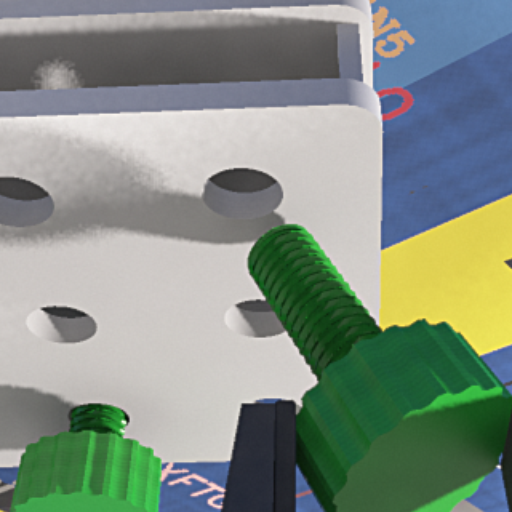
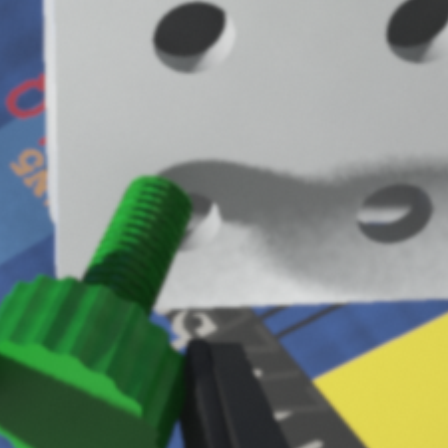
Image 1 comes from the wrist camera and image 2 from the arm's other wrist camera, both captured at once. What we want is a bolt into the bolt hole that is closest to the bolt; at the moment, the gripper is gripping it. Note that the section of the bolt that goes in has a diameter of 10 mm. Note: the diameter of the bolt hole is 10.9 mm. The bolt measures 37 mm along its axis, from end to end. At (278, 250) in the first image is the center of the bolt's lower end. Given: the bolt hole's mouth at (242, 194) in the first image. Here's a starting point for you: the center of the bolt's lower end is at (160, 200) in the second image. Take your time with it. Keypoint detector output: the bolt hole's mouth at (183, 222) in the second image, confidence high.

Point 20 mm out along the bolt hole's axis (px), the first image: (236, 327)
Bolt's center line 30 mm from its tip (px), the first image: (395, 421)
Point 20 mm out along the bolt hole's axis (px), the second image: (214, 322)
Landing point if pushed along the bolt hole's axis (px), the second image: (155, 182)
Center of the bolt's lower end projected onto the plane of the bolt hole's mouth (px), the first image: (278, 226)

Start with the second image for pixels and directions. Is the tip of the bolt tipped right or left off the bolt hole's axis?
Right

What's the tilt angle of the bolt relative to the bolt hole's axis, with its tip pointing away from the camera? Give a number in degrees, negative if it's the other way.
0

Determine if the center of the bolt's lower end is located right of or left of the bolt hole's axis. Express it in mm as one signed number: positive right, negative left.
-2.3

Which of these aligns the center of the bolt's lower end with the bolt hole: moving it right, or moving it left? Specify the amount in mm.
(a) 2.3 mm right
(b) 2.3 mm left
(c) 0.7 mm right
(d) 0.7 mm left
a

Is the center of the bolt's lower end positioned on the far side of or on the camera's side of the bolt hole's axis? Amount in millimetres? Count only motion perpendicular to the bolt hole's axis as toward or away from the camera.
Camera's side, 8.3 mm

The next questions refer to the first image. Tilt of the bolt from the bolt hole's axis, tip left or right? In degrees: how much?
Left, 26°

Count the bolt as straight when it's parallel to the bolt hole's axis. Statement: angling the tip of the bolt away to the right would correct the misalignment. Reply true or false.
true
